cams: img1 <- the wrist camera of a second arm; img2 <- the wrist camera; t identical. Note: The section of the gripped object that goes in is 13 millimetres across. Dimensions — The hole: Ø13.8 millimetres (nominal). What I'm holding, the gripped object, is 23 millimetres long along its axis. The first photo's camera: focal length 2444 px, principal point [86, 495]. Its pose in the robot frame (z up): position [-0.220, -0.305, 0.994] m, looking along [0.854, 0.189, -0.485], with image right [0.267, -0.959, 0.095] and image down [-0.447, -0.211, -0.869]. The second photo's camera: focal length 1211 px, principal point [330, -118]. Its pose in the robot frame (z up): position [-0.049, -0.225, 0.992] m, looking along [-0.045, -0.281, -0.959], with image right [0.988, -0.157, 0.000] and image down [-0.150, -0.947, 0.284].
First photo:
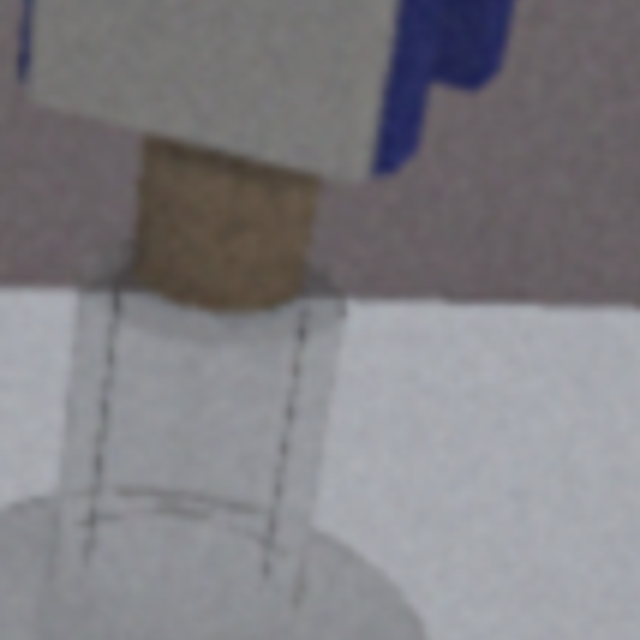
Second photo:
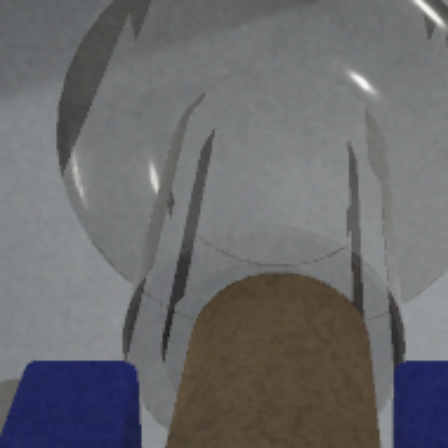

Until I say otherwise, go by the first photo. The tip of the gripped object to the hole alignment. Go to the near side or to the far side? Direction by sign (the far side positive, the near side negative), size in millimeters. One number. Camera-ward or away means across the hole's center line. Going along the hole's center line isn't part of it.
-1.1
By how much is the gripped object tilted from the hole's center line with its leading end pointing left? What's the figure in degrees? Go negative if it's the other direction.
0
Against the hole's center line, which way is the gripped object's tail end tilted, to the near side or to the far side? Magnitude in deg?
0°
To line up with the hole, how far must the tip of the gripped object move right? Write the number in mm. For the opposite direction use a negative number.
-0.2
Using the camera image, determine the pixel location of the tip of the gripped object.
[216, 277]
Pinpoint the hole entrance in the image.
[213, 285]
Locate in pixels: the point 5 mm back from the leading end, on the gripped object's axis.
[225, 213]
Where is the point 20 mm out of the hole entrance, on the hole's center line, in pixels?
[249, 15]
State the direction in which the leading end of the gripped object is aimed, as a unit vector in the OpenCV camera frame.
[-0.10, 0.87, 0.49]
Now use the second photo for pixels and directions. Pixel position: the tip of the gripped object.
[280, 350]
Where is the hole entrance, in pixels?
[263, 351]
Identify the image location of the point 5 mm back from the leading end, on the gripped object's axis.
[277, 401]
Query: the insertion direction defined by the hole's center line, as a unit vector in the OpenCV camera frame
[0.00, -0.28, 0.96]
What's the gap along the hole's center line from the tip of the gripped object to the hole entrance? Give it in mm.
0.1 mm
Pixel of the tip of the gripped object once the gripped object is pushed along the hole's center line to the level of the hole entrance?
[280, 348]
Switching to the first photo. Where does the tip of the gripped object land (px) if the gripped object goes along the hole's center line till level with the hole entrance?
[216, 279]
